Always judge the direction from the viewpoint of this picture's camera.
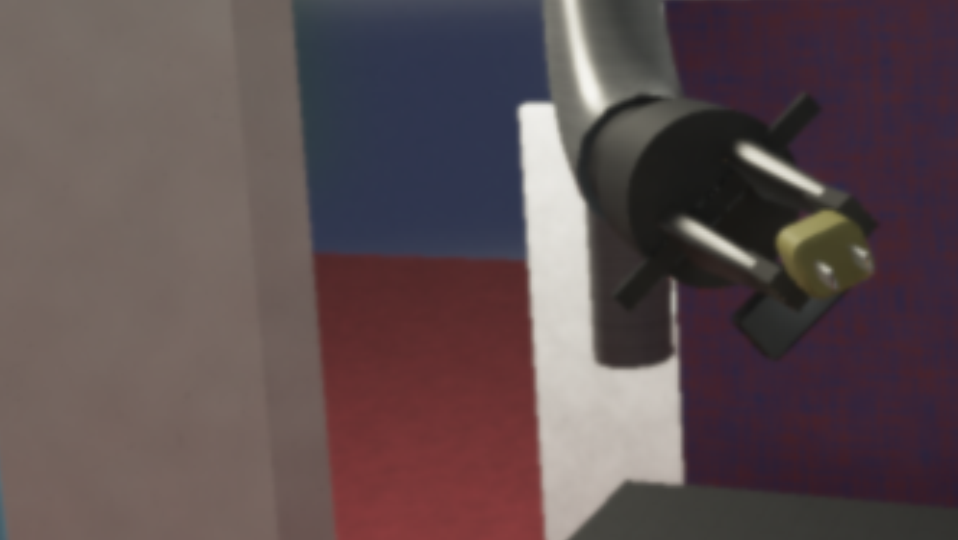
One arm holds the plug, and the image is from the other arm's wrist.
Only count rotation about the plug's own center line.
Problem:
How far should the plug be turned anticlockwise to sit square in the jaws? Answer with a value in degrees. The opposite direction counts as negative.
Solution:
21
